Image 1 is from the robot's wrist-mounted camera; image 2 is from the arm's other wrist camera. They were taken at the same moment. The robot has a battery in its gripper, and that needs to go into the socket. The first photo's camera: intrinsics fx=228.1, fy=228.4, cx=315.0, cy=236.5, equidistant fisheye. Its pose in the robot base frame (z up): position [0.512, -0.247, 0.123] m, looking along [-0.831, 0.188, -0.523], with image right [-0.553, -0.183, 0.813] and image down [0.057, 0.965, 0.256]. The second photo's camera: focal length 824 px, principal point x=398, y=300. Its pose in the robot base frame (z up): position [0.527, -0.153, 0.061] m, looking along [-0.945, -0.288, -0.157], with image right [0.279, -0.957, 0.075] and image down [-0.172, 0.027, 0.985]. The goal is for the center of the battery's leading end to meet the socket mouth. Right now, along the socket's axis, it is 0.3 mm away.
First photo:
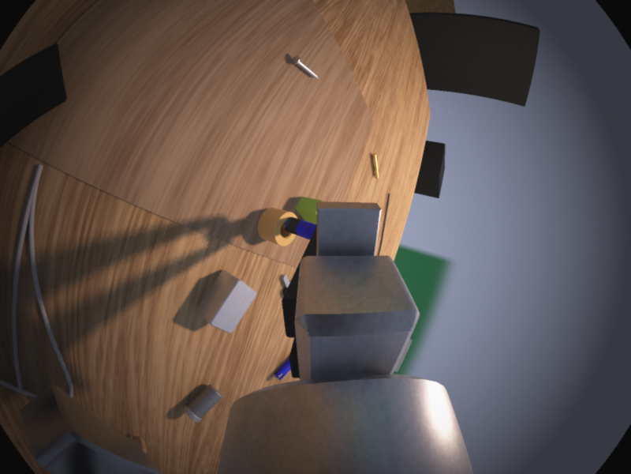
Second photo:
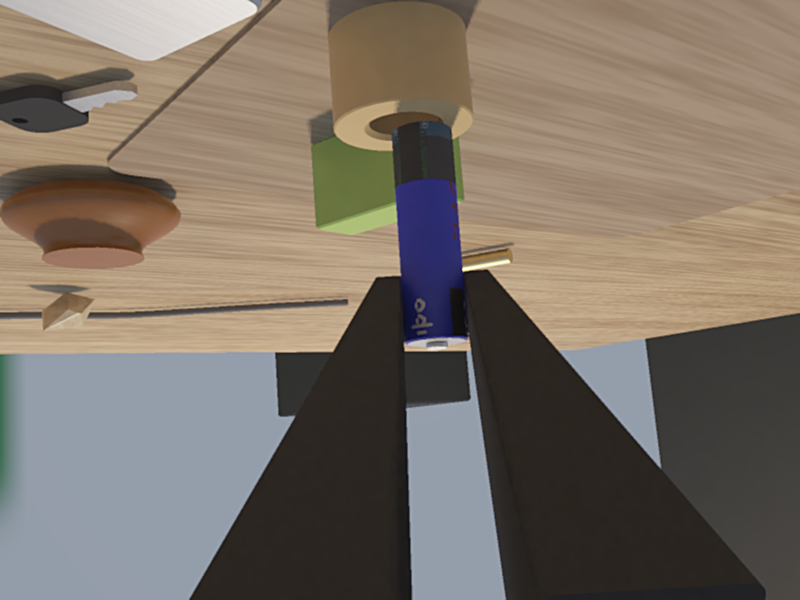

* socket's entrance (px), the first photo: x=287, y=229
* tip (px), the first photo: x=289, y=224
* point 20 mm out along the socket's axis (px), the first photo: x=304, y=234
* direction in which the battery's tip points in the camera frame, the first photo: [-0.80, -0.28, 0.54]
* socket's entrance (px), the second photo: x=403, y=127
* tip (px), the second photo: x=421, y=132
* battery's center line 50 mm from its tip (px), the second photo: x=436, y=342
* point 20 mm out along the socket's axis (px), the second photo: x=410, y=210
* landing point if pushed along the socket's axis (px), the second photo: x=421, y=130
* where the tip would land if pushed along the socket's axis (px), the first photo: x=289, y=224
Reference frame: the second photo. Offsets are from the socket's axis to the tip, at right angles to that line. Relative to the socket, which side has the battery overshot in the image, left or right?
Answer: Right
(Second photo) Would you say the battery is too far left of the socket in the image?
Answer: No
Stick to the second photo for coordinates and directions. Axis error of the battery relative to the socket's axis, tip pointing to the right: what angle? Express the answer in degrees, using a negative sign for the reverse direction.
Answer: +1
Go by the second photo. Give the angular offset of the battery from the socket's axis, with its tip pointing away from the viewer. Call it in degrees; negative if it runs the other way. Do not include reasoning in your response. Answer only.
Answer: +2
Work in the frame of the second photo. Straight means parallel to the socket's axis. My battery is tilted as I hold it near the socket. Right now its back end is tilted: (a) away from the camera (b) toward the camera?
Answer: b
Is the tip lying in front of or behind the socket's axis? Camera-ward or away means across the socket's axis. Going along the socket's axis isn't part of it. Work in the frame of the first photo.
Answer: behind
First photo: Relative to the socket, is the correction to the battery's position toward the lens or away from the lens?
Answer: Toward the lens
